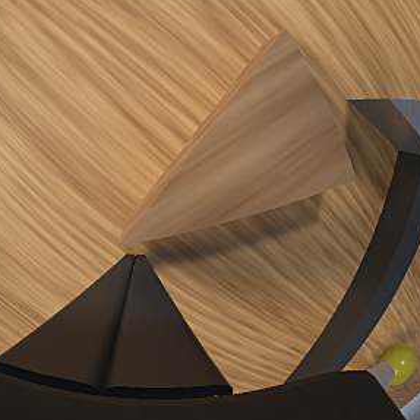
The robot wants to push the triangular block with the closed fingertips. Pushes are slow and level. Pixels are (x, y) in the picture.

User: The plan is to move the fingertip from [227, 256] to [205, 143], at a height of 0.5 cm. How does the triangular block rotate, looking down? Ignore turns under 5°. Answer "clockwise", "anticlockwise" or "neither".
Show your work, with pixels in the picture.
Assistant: In the picture, it goes mostly up.
The center of mass is at [255, 148]. Projected to the push's height, it's at [249, 146].
The push's line passes left of the center of mass.
Pushing up, left of the center of mass, turns it clockwise.
Answer: clockwise
